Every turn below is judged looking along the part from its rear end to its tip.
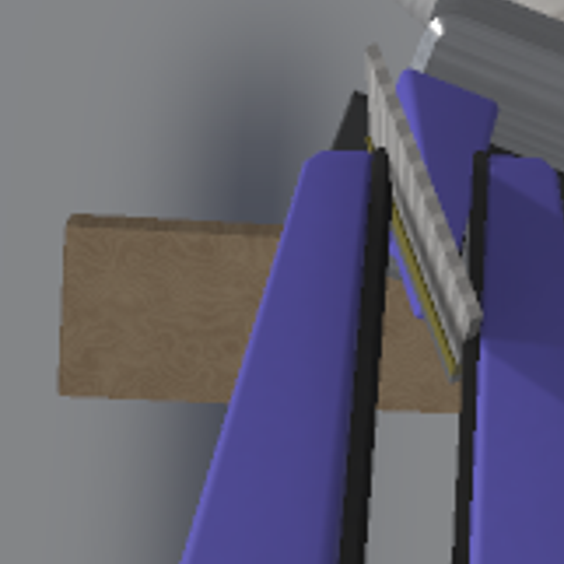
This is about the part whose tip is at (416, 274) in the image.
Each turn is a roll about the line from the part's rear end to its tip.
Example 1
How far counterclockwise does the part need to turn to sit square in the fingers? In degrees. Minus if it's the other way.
-24
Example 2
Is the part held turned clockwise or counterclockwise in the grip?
counterclockwise
